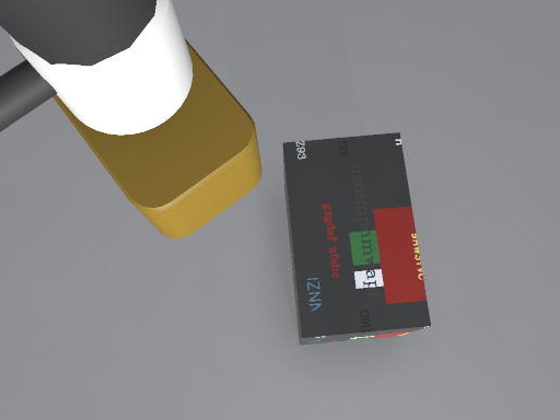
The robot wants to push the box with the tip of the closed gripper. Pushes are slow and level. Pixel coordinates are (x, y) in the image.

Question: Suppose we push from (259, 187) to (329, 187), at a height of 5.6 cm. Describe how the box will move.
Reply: It slides, and turns clockwise by about 25° (seen from above).

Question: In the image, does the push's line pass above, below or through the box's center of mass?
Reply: Above it

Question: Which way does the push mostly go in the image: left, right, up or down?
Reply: right
